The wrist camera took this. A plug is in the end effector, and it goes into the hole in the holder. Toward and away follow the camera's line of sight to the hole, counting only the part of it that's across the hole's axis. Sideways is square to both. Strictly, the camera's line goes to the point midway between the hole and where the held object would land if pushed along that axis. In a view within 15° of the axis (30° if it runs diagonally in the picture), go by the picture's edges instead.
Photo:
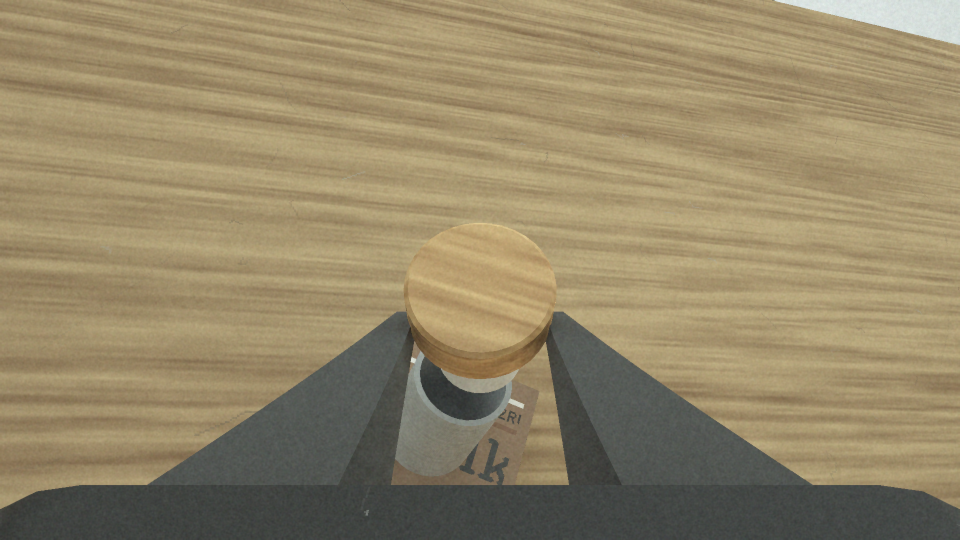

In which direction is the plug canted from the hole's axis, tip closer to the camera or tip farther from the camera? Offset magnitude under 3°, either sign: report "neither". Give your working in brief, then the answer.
Tip at [480, 352]
30 mm back along its center line: [480, 299]
If it were straight, that would be at [520, 289]
The difference has a component of 25.5 px closer to the camera
At about 3.6 px/mm, that's 25.5 / 3.6 = 7.1 mm
Its rear end leans asin(7.1 / 30) = 14° that way, so its tip points farther from the camera
Answer: Farther
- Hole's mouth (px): [463, 378]
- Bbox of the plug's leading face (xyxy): [437, 314, 522, 392]
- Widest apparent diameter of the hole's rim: 90 px
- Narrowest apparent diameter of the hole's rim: 77 px
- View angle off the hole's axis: 31°
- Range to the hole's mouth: 21.2 cm
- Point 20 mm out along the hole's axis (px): [486, 342]

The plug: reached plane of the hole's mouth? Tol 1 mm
No
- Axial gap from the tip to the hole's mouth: 14.7 mm
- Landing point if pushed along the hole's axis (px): [463, 378]
